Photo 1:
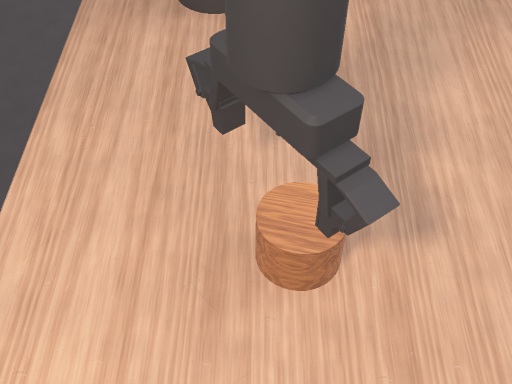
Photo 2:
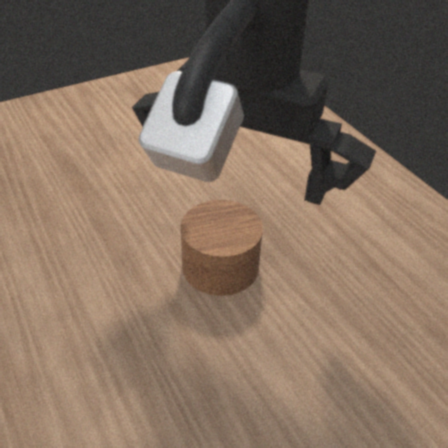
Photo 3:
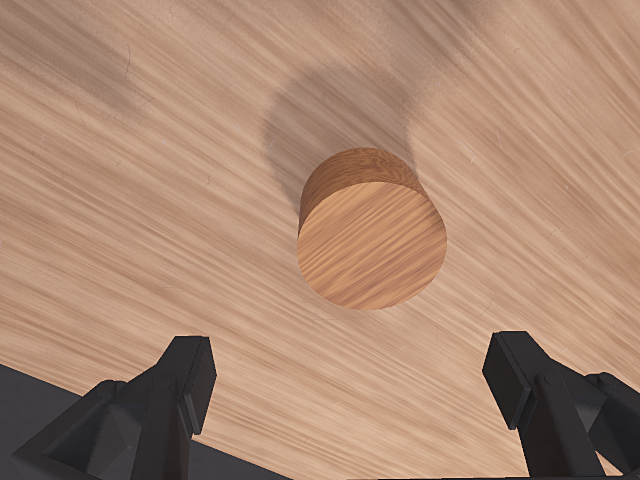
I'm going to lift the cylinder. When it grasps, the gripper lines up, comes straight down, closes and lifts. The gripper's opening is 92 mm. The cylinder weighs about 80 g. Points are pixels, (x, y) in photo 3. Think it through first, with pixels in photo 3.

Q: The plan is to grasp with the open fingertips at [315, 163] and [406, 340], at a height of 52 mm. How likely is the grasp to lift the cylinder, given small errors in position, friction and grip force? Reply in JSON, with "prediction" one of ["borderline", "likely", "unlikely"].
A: Way in: clear.
Between the pads: nothing. They close 8 mm short of it.
Answer: {"prediction": "unlikely"}
